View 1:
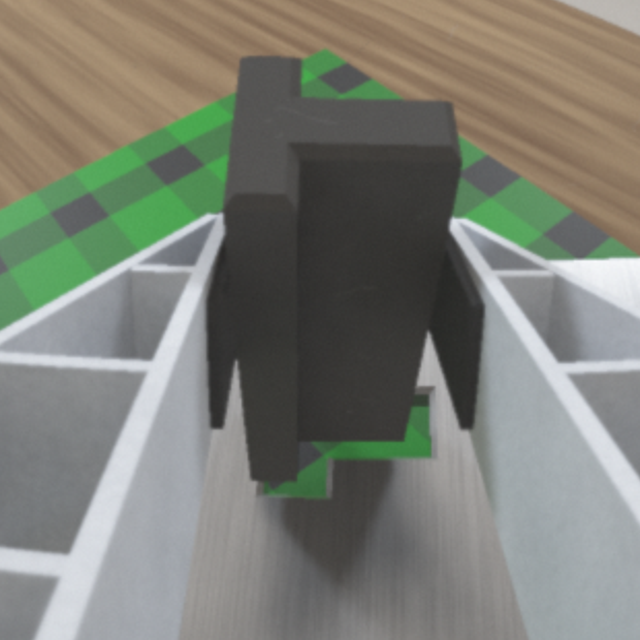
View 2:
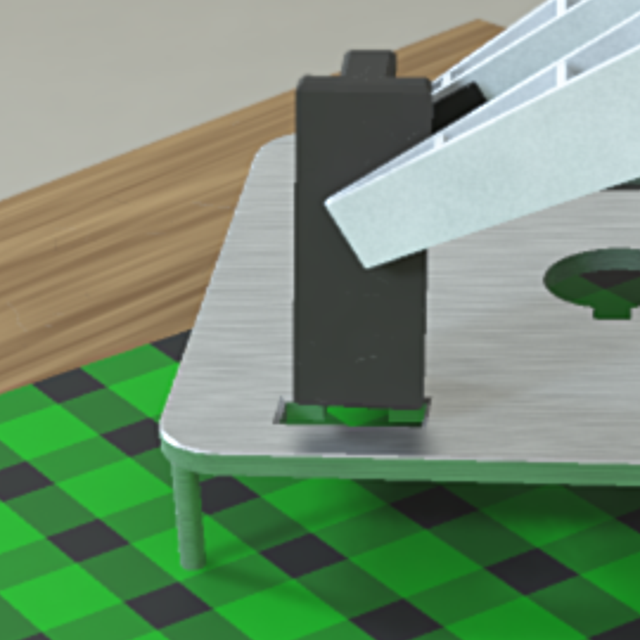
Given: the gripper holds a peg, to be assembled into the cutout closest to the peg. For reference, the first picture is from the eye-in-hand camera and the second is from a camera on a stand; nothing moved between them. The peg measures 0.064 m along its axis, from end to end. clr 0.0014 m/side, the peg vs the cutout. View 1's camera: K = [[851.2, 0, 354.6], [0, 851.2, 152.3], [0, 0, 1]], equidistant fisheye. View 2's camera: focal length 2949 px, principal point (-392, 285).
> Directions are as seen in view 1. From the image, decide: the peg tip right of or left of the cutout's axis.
Left

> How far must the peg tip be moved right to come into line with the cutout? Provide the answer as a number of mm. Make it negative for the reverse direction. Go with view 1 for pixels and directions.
3

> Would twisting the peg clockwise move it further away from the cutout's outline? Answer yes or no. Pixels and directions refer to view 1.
No

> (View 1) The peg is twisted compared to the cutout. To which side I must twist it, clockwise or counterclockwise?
Clockwise

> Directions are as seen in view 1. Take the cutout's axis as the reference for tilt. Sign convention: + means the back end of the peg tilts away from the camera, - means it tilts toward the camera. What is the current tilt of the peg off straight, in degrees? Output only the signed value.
-4

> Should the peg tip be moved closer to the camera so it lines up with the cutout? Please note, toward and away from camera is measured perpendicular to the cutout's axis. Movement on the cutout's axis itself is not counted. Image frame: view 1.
No

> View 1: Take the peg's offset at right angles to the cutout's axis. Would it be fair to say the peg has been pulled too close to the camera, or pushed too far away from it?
pulled

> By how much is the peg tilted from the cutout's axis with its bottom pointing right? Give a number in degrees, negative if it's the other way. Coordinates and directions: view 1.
-5

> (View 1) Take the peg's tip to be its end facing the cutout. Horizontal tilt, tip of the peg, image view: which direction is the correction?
Right
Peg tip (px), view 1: (328, 419)
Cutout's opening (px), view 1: (349, 422)
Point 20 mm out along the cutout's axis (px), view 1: (344, 350)
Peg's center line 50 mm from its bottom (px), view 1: (340, 211)
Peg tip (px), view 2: (360, 385)
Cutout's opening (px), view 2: (357, 390)
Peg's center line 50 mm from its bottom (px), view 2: (365, 138)
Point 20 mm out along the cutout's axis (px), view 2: (351, 297)
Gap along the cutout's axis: 3 mm
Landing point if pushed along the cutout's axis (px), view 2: (361, 398)
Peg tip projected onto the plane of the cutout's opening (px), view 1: (329, 428)
